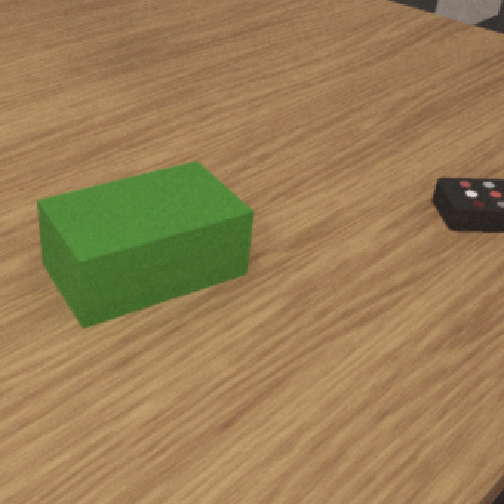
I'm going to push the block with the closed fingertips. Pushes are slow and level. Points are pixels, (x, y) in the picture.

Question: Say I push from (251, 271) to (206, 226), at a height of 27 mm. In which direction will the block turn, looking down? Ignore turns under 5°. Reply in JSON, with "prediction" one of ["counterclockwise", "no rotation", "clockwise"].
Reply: {"prediction": "counterclockwise"}
